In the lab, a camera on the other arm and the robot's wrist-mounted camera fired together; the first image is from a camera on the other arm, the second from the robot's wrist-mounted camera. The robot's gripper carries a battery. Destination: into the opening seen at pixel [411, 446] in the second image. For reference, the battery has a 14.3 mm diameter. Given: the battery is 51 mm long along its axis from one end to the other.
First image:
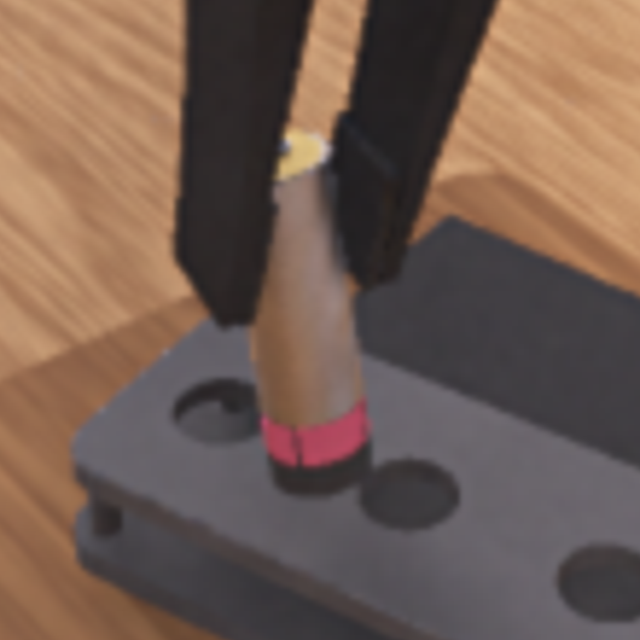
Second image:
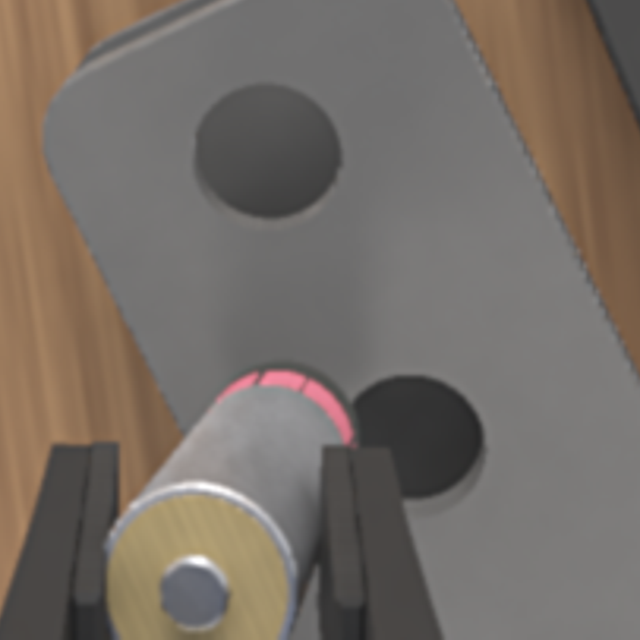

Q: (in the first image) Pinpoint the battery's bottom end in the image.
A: [322, 467]
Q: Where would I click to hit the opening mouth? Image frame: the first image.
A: [408, 493]
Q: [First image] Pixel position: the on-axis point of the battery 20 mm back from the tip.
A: [304, 347]
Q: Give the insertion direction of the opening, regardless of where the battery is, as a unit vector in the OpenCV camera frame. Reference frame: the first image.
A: [-0.11, 0.88, 0.46]
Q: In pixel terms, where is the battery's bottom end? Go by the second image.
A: [285, 435]
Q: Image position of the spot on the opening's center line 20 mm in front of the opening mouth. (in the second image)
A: [416, 534]
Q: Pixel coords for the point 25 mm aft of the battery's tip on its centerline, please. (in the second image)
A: [248, 500]
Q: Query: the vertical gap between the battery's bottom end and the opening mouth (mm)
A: 7.7
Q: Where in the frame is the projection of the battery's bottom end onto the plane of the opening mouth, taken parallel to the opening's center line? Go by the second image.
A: [288, 405]
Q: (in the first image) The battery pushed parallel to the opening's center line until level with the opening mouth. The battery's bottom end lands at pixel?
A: [321, 509]
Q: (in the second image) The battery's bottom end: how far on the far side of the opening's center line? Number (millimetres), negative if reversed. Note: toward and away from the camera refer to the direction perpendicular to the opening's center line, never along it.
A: -3.7
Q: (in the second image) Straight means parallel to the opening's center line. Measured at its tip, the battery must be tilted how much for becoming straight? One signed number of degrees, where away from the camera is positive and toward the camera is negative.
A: -10°
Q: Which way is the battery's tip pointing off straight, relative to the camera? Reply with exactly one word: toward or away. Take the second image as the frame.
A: away
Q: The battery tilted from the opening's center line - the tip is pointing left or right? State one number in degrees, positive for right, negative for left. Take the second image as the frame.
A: 5
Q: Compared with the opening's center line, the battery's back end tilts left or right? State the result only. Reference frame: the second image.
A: Left
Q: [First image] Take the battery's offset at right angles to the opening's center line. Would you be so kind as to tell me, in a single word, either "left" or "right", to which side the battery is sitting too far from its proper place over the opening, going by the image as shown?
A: left
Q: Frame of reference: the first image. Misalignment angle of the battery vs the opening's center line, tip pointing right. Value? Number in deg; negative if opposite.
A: 9
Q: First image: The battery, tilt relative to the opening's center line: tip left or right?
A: Right
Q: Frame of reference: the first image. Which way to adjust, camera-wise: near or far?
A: Far.
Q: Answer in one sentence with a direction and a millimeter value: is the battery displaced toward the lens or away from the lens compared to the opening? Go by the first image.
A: It is displaced 3.5 mm toward the lens.
